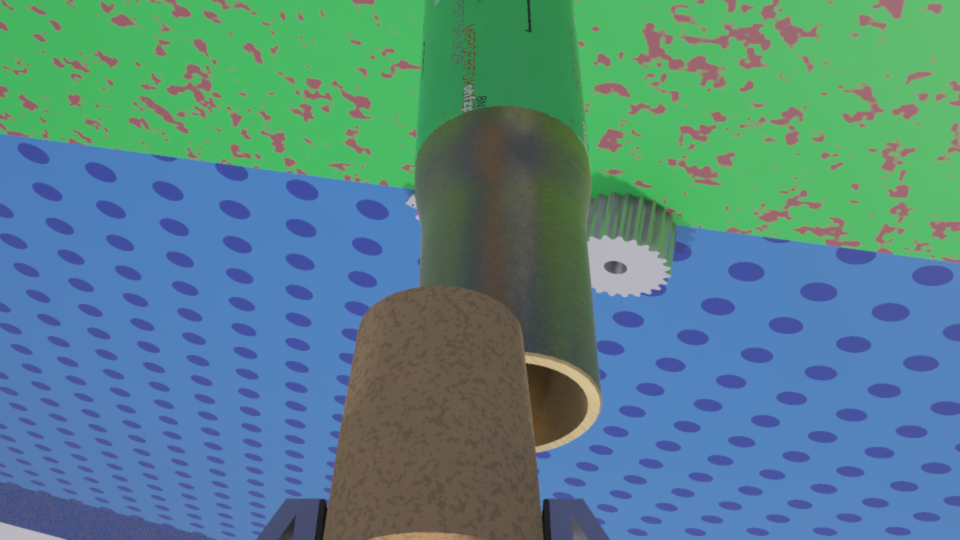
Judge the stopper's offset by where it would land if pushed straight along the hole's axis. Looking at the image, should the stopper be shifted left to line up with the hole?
No
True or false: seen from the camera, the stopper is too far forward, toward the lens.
True
